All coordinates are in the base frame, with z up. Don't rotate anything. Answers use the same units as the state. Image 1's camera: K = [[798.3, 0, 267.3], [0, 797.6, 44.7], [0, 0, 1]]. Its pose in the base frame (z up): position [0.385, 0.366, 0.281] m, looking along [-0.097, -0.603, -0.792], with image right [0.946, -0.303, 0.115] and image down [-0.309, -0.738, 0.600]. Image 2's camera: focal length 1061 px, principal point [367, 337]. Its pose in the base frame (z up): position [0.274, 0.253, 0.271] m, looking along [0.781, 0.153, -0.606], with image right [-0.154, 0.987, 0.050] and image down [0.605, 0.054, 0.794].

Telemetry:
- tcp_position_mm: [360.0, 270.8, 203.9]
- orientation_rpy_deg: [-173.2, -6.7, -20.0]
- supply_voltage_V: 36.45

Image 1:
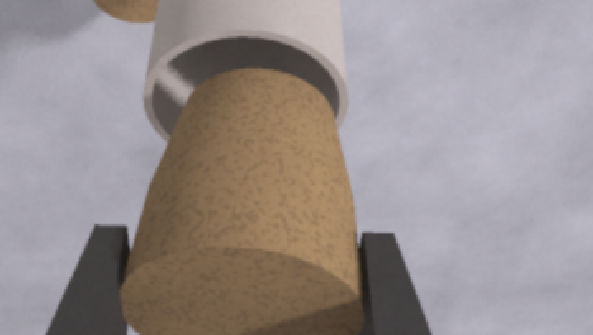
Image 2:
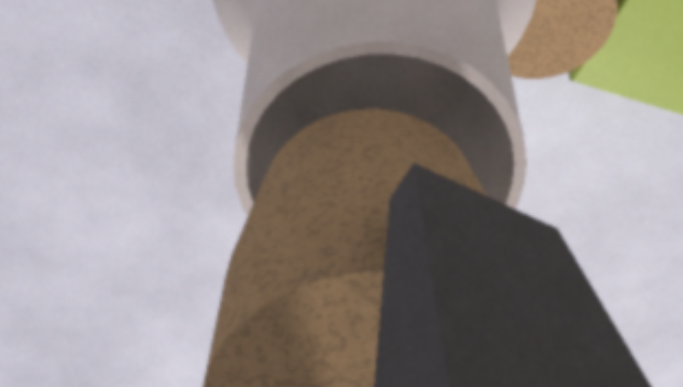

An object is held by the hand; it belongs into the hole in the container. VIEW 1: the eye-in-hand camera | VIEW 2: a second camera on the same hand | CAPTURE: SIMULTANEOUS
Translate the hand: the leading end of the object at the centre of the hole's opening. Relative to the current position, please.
[-1.6, 1.3, -3.7]
